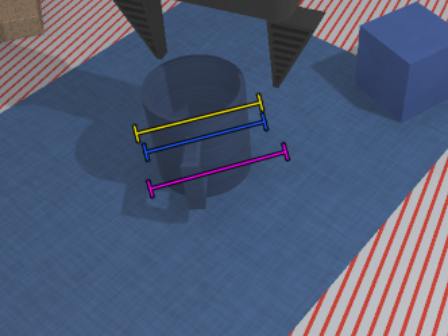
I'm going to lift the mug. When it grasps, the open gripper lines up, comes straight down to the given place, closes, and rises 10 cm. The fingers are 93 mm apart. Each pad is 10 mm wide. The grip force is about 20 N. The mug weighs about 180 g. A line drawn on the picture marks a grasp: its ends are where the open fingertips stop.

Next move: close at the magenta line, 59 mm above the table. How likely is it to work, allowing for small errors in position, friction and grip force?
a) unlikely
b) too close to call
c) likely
a
